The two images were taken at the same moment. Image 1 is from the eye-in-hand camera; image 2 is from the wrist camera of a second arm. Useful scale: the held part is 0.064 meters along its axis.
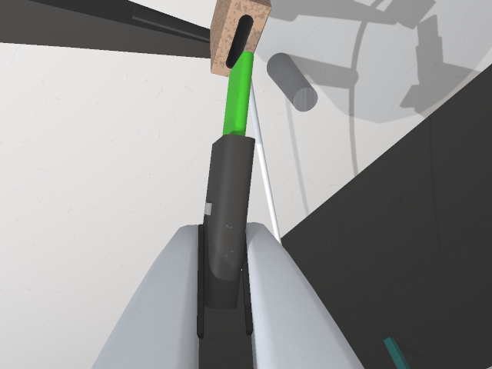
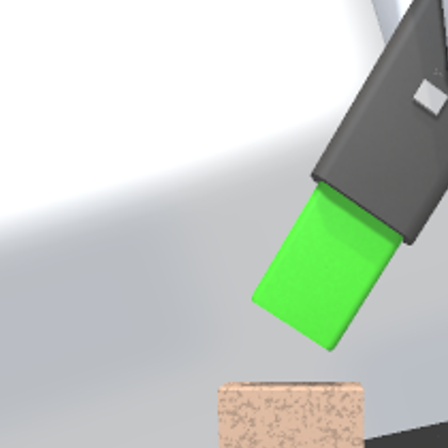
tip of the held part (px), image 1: [241, 63]
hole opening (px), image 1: [238, 43]
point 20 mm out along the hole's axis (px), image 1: [243, 86]
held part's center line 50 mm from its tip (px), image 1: [220, 242]
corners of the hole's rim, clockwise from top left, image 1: [242, 15], [253, 18], [235, 68], [225, 66]
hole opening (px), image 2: [292, 384]
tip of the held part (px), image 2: [291, 326]
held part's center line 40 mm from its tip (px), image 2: [420, 114]
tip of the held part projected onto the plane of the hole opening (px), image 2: [291, 384]
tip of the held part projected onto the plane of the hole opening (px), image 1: [238, 43]
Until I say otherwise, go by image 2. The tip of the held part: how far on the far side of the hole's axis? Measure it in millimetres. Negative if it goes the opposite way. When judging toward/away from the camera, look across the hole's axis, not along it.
0.0
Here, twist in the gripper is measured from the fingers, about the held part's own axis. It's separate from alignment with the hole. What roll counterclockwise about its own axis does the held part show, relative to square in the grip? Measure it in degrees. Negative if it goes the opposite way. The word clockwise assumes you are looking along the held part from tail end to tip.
-12.6
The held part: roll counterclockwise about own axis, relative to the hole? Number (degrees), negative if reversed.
+1.2
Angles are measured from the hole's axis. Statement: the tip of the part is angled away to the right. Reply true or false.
false
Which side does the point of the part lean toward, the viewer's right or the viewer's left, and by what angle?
The viewer's left, 32.5°
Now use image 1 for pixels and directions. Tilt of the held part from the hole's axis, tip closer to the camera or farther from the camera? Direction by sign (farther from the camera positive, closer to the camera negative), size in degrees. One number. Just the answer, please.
-30.4
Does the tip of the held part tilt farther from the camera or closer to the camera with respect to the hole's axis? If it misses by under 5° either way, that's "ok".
closer
